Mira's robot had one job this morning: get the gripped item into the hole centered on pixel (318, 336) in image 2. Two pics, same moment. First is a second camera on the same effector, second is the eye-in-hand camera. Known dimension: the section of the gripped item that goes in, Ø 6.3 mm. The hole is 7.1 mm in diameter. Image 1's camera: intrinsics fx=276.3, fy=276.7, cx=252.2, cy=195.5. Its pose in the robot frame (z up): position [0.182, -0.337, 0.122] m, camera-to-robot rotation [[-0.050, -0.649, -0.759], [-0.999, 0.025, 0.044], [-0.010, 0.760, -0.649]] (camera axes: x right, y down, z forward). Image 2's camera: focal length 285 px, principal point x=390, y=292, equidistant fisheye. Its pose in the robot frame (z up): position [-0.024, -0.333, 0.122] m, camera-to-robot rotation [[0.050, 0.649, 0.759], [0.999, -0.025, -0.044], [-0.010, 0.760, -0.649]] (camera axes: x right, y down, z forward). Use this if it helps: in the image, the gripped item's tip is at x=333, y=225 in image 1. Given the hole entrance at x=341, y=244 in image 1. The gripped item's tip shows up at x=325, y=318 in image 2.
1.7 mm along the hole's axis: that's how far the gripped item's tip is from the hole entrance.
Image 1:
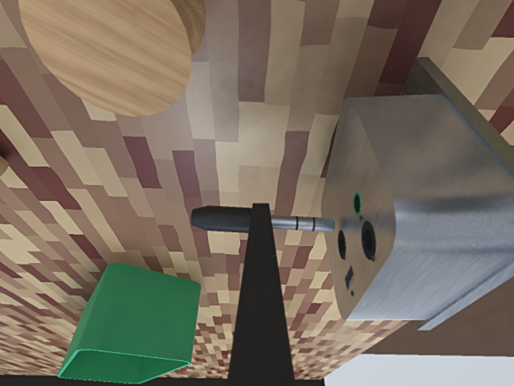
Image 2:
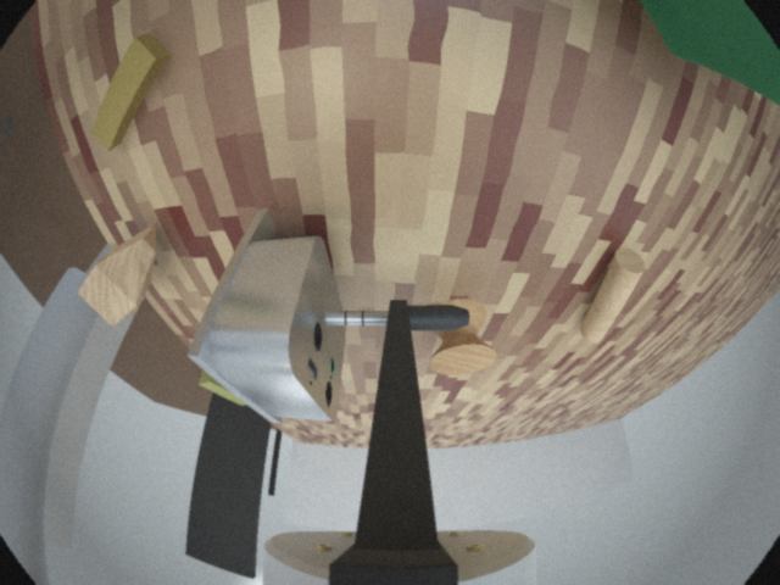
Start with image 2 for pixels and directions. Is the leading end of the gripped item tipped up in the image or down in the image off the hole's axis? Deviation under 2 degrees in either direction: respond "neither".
neither
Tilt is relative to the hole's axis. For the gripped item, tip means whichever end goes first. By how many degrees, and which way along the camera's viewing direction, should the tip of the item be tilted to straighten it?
5° away from the camera
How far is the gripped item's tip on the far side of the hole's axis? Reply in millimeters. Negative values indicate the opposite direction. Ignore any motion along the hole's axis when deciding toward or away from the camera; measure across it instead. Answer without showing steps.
6
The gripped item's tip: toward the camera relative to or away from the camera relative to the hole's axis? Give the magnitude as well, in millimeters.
6 mm away
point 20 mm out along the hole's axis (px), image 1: x=295, y=245
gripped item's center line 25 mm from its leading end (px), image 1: x=278, y=222
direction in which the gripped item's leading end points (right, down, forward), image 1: [1.00, 0.06, -0.01]
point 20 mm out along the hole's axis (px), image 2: x=364, y=336
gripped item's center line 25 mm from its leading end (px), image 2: x=381, y=318
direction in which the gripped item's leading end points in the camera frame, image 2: [-1.00, 0.00, -0.04]
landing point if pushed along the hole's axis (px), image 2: x=321, y=318
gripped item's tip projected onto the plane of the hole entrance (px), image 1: x=337, y=225
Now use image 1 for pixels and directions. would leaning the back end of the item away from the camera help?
yes
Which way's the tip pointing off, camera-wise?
Away from the camera.
